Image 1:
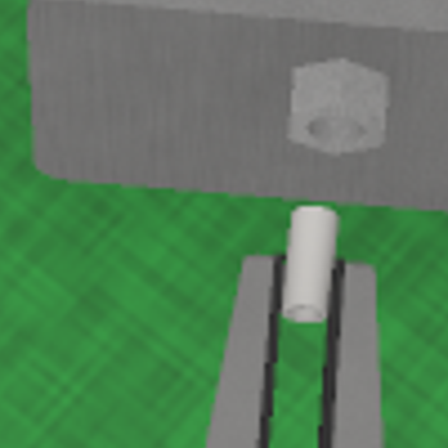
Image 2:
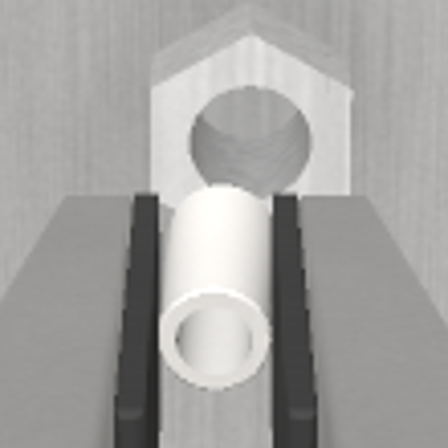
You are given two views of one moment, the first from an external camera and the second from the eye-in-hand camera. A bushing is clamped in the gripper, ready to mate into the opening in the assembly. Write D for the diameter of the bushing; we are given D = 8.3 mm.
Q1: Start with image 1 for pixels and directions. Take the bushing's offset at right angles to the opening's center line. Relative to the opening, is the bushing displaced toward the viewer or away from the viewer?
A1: Away from the viewer
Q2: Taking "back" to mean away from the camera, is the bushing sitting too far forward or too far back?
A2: too far back
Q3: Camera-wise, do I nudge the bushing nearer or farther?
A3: nearer
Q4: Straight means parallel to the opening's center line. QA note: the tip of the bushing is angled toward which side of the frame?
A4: Right
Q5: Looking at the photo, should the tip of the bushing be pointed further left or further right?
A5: It should be pointed further left.
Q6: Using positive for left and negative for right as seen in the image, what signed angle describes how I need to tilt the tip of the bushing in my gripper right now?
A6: 2°
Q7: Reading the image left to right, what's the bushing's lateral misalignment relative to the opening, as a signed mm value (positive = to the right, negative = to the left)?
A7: -2 mm
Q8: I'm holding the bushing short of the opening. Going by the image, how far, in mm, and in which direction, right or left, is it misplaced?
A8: 2 mm, left
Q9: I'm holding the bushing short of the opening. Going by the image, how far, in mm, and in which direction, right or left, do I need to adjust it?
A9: 2 mm, right
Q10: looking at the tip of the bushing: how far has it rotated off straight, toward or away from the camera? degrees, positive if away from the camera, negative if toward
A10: -2°
